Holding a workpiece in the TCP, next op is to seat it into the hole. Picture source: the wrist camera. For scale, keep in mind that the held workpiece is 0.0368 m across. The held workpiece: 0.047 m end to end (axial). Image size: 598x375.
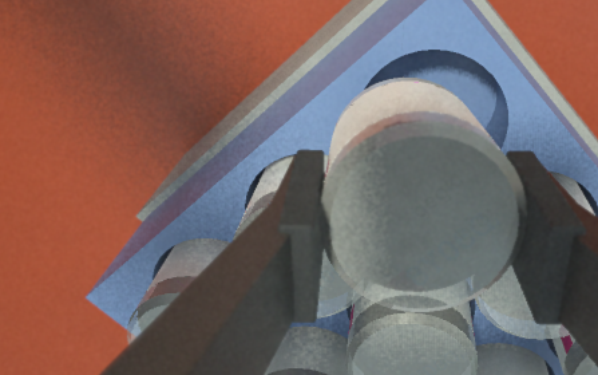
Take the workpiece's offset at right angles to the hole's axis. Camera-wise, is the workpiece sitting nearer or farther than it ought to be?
farther

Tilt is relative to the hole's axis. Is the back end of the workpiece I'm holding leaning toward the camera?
Yes.

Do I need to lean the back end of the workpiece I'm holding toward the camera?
No.

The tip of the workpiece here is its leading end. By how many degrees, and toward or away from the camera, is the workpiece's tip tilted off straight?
8 degrees, away from the camera.

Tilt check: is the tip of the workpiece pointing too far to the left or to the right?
left

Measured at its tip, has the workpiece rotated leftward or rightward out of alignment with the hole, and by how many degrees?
Leftward, 4°

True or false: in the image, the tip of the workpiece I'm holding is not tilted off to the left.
False

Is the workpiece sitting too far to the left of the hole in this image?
Yes
